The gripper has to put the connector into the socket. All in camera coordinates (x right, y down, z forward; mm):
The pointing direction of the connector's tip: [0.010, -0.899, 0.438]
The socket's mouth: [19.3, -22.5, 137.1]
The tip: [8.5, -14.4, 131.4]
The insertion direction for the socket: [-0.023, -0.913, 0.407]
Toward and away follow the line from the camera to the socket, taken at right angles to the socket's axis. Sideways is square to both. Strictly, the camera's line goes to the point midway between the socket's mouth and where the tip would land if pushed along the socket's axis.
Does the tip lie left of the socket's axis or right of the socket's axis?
Left
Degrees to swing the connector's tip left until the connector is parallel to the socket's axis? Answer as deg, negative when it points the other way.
2
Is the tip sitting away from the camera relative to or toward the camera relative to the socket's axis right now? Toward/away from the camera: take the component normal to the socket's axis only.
Toward
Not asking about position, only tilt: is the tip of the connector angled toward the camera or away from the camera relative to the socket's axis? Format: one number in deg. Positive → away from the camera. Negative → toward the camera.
2
